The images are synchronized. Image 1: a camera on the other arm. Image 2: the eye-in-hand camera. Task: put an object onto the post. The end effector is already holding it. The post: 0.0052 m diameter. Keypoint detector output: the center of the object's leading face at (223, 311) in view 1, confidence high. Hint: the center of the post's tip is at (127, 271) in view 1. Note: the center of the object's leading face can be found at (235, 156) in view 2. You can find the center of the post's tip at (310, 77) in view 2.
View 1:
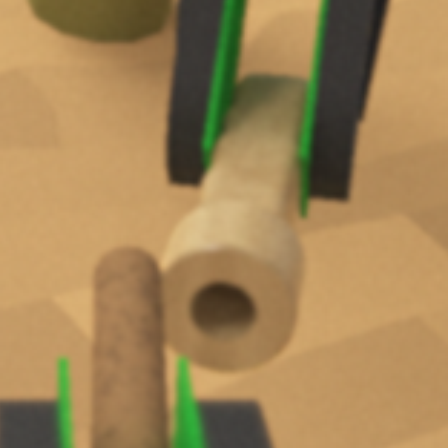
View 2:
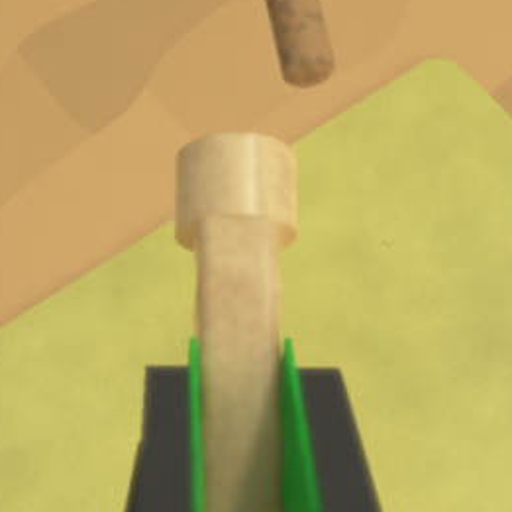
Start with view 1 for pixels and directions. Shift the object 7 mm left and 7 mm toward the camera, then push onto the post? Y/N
No. Tilt the object's rear end 10° left, pivoting on its leading end. Then make that move, and slide it straight on.
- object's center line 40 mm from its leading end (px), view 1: (273, 122)
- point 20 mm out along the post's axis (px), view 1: (125, 164)
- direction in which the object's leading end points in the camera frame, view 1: [-0.23, 0.46, -0.86]
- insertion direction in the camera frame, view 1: [-0.05, 0.47, -0.88]
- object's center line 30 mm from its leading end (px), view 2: (237, 452)
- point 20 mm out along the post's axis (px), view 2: (355, 268)
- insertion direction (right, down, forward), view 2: [-0.17, -0.94, 0.31]
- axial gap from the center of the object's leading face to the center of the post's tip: 4 mm
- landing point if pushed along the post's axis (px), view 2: (226, 117)
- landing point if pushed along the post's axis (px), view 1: (226, 339)
